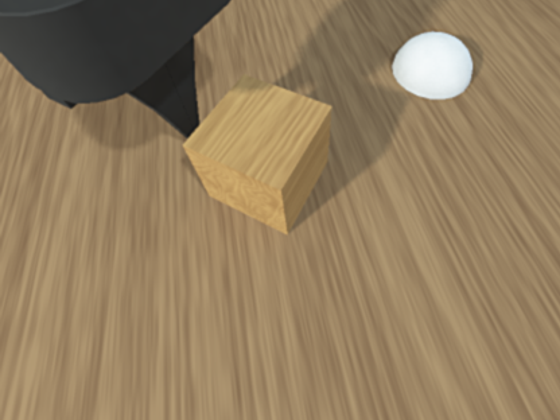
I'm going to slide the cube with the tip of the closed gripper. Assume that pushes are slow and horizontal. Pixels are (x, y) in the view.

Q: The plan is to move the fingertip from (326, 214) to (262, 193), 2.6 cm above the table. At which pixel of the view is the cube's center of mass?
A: (265, 154)

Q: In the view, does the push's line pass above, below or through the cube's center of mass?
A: Below it

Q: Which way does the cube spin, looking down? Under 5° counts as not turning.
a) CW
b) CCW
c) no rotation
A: a
